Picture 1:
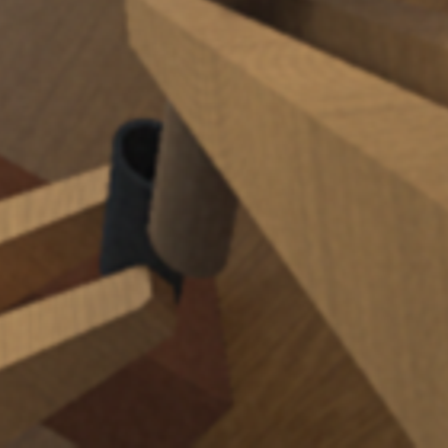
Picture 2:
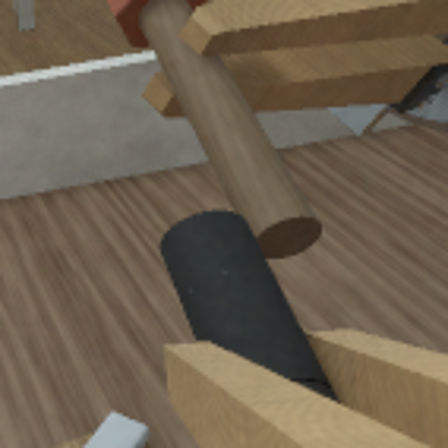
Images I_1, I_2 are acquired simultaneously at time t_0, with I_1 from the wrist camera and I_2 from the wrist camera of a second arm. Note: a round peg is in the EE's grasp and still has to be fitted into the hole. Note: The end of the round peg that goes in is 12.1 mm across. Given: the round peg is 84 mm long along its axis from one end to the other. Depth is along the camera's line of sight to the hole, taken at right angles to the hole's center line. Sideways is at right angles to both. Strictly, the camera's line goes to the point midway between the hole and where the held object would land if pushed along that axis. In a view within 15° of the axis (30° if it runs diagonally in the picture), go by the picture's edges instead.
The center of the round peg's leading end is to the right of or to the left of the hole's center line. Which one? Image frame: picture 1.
right

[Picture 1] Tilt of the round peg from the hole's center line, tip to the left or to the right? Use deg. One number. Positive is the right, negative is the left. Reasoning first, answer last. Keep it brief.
Tip at (188, 240)
20 mm back along its center line: (202, 154)
If it were straight, that would be at (202, 155)
The difference has a component of 0.4 px to the left
At about 7.42 px/mm, that's 0.4 / 7.42 = 0.1 mm
Its tail end leans asin(0.1 / 20) = 0° that way
Answer: 0

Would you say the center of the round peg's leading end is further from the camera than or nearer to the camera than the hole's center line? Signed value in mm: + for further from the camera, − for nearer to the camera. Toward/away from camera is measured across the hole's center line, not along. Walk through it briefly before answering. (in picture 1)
Picture 1: tip at (188, 240), hole at (156, 154)
Picture 2: tip at (287, 238), hole at (203, 238)
Let g be the gap along the axis, d the offset away from picture 1's camera, and s the offset to the right in picture 1
s ≈ 6.8 mm
In picture 1 it looks -11.0 mm out along the axis: 0.65 g + 0.76 d - 0.02 s = -11.0
In picture 2 it looks 13.2 mm across the axis (right is positive): -0.98 d - 0.2 s = 13.2
Solving: g = 0.7 mm, d = -14.9 mm
Answer: -14.9
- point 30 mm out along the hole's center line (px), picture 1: (174, 29)
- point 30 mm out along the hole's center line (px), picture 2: (149, 118)
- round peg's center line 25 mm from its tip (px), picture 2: (232, 137)
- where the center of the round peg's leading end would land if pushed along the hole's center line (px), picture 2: (289, 240)
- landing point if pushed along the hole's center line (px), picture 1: (187, 243)
